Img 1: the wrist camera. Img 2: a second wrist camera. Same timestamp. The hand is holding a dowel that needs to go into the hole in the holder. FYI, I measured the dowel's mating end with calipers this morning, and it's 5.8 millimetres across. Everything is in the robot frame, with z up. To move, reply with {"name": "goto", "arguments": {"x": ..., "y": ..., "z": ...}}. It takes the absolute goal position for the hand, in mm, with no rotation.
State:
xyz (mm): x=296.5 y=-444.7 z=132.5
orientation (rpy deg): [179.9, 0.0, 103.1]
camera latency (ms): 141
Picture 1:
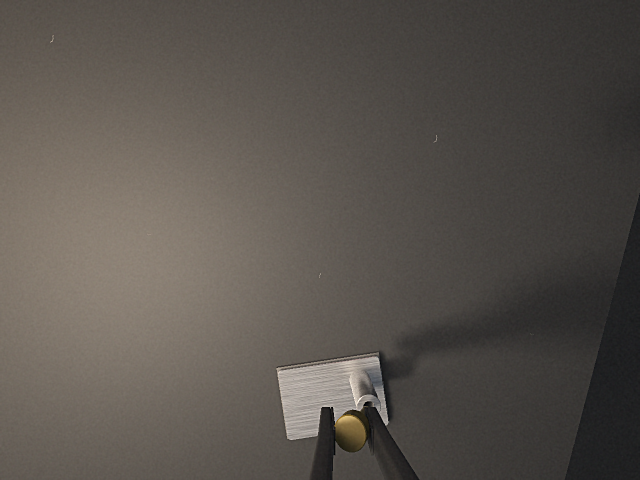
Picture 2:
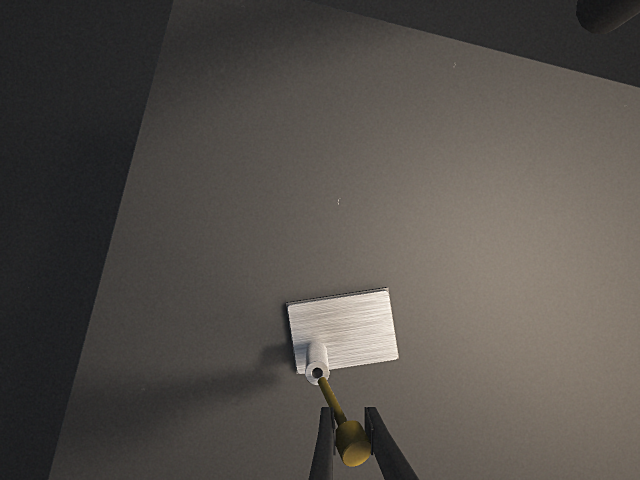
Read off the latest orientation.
[179.9, 0.0, 103.1]
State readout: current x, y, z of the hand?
x=296.5 y=-444.7 z=132.5
